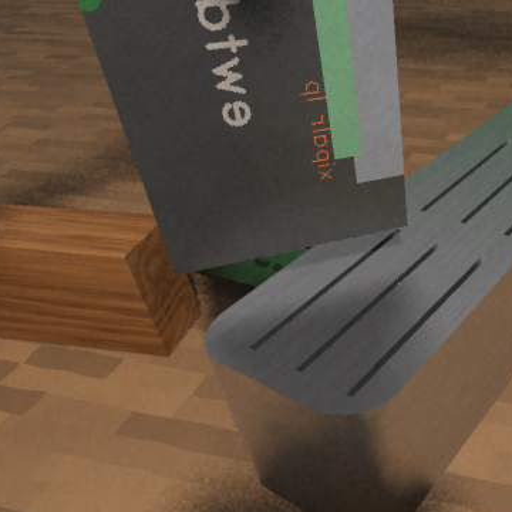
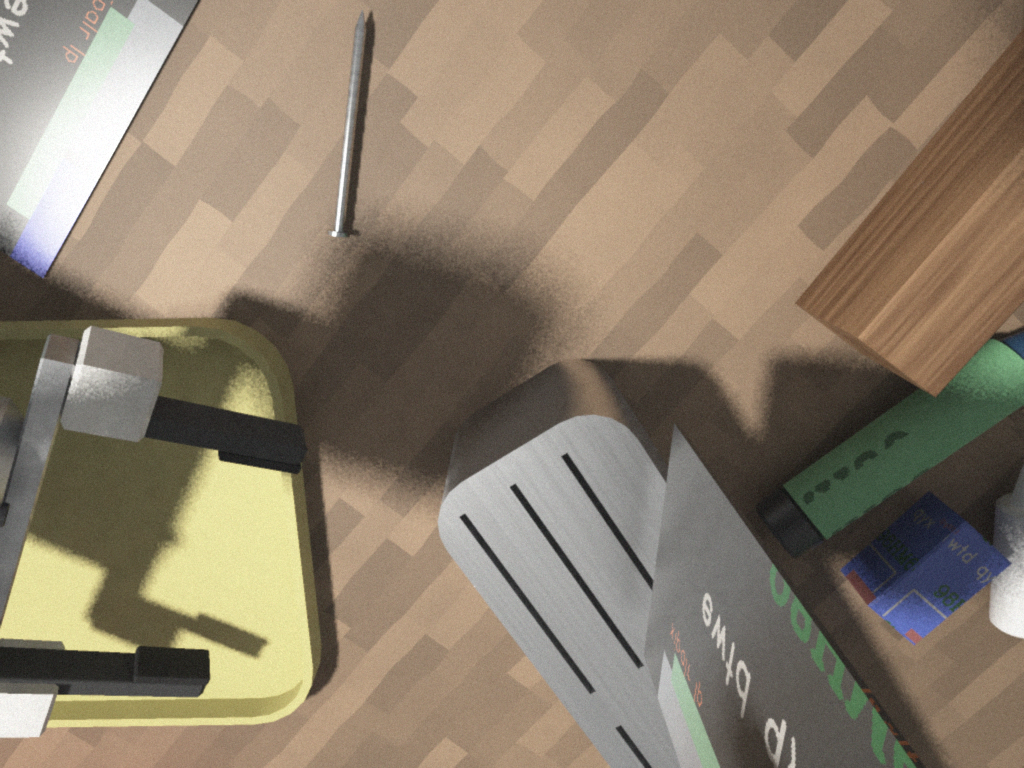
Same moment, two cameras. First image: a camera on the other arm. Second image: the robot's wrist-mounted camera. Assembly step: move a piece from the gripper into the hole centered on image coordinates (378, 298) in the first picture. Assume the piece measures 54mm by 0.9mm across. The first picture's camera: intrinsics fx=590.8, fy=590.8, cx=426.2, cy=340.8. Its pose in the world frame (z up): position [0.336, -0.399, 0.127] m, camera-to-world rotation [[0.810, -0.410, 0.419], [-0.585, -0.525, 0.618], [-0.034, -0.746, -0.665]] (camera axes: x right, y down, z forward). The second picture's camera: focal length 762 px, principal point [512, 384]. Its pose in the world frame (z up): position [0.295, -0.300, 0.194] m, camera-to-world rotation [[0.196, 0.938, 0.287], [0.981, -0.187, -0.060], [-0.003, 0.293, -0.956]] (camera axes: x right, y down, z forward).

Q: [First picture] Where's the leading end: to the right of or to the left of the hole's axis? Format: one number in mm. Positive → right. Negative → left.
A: -16
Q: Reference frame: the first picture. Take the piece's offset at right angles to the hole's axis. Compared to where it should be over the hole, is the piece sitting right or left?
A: left
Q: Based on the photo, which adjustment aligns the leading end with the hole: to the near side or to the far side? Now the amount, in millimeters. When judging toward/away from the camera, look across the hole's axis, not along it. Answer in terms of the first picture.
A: near side, 12 mm
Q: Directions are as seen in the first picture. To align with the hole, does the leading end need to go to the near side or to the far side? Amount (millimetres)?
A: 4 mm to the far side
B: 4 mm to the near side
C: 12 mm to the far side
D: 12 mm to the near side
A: D
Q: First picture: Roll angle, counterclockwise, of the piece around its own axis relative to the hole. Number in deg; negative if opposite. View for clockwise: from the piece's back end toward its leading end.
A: -36
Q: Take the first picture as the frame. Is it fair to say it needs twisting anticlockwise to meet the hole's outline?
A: Yes
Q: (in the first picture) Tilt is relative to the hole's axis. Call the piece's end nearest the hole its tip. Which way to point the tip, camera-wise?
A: Away from the camera.
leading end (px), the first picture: [297, 249]
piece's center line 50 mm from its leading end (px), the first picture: [248, 3]
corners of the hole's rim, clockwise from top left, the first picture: [297, 367], [436, 243], [441, 244], [303, 370]
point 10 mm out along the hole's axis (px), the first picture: [374, 262]
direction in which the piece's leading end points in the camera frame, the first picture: [0.04, 0.78, 0.62]
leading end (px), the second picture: [660, 545]
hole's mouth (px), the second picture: [579, 579]
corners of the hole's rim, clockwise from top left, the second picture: [511, 489], [517, 486], [642, 663], [636, 666]
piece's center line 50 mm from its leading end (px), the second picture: [741, 721]
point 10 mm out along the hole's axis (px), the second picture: [583, 605]
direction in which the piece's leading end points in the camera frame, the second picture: [-0.05, -0.31, 0.95]
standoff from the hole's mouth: 8 mm
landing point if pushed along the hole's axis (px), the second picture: [652, 525]
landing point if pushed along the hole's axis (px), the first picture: [303, 278]
